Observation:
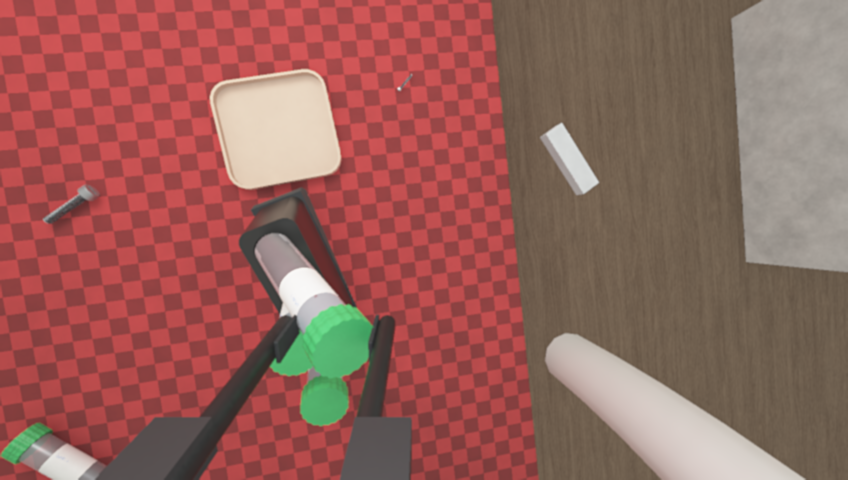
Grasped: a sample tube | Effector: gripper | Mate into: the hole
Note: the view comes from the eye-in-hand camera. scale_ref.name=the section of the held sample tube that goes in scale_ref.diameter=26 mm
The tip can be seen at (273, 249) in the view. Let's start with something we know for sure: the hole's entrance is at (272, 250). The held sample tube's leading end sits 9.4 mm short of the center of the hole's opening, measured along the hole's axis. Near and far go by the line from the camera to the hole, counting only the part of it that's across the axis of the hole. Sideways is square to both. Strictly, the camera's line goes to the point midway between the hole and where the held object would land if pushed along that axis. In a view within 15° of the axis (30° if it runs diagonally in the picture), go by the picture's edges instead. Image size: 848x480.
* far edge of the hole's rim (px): (266, 265)
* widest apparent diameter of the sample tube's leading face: 33 px
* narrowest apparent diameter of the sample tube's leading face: 28 px
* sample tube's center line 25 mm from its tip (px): (282, 262)
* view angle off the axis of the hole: 21°
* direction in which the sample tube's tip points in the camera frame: [-0.58, -0.34, 0.74]
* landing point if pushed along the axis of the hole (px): (275, 245)
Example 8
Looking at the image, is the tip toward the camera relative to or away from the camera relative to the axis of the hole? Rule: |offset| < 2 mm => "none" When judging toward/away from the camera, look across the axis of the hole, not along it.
toward
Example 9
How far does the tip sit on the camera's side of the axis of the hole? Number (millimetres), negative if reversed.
5.0
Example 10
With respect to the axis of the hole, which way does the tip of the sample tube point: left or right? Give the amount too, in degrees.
left, 21°
